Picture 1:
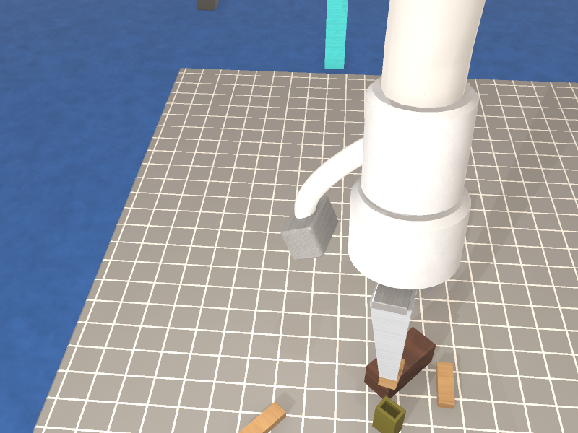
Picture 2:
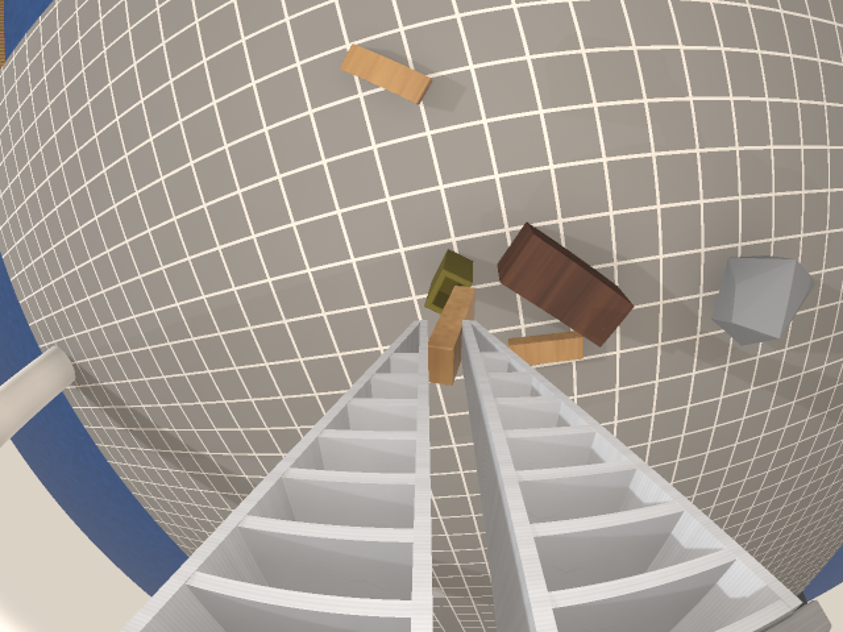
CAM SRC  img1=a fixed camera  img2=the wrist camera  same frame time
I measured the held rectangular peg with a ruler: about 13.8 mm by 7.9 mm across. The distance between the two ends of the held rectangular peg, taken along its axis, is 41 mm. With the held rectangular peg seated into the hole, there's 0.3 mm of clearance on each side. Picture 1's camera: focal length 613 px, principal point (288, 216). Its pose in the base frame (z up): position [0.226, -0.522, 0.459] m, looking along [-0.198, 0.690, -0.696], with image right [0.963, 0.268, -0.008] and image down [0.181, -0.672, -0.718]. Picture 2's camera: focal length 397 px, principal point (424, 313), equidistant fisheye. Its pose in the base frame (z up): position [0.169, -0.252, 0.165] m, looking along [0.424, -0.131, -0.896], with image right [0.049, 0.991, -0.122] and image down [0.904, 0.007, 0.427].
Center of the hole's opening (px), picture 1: (390, 408)
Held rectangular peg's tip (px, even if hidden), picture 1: (387, 383)
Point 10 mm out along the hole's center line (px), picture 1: (392, 402)
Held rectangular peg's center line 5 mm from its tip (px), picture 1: (388, 380)
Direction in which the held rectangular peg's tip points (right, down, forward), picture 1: [-0.01, 0.60, 0.80]
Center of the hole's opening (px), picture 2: (447, 295)
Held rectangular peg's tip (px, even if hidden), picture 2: (464, 302)
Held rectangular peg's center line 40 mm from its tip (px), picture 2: (440, 363)
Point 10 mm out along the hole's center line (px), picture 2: (446, 304)
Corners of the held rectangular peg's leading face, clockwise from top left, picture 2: (456, 286), (474, 288), (473, 318), (455, 316)
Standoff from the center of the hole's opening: 23 mm
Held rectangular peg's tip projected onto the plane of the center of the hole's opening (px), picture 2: (466, 281)
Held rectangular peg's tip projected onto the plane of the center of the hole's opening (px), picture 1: (384, 397)
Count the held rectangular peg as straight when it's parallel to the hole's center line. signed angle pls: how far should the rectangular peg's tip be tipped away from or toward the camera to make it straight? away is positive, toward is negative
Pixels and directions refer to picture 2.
+5°
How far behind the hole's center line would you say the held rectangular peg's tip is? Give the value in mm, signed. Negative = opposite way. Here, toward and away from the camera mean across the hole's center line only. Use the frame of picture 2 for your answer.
-8
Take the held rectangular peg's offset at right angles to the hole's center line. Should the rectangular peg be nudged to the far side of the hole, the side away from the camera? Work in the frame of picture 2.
Yes
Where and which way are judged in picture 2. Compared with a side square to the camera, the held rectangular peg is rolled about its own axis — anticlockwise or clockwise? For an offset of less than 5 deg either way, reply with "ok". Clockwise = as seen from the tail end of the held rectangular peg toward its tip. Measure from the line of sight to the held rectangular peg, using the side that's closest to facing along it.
Anticlockwise
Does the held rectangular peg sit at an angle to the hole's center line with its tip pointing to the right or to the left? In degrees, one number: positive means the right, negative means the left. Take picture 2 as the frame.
8
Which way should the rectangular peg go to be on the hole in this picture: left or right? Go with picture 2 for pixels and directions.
left
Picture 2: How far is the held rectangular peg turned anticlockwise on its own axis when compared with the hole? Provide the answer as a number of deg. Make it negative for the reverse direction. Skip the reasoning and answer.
24
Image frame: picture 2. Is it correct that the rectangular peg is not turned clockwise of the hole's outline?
Yes
